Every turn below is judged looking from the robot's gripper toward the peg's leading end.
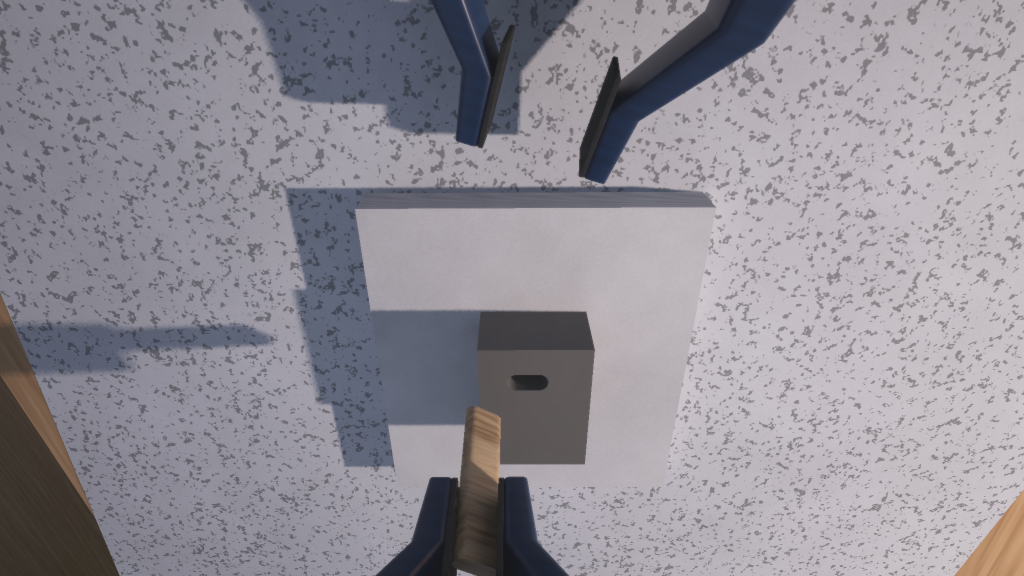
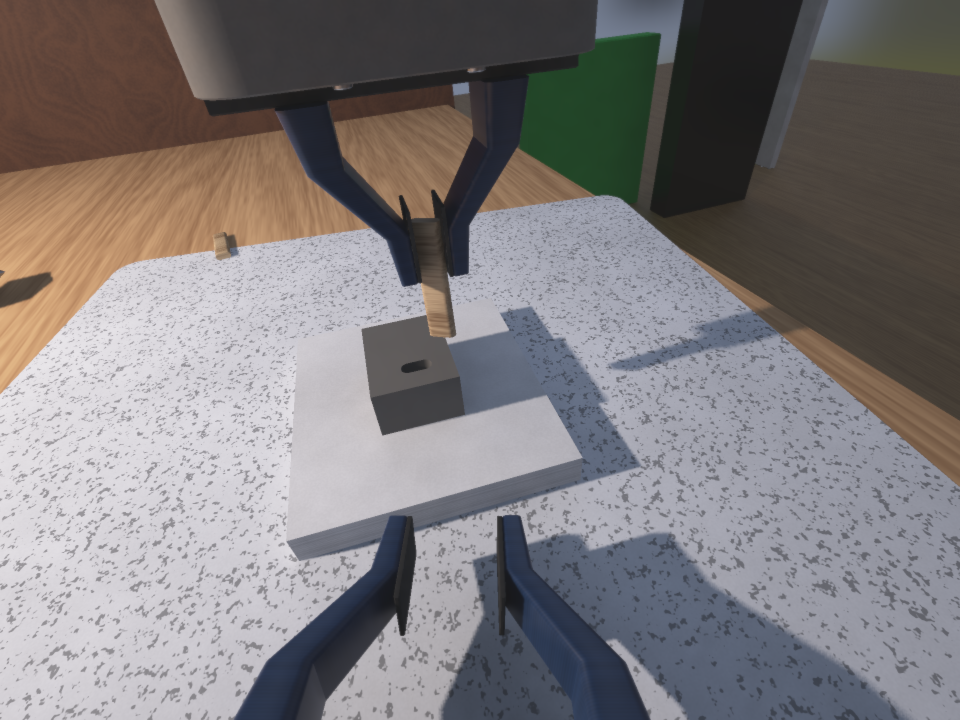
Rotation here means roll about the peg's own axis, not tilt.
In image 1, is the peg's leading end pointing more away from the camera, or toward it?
Away
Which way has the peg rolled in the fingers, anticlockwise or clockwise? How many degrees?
Clockwise, 32°
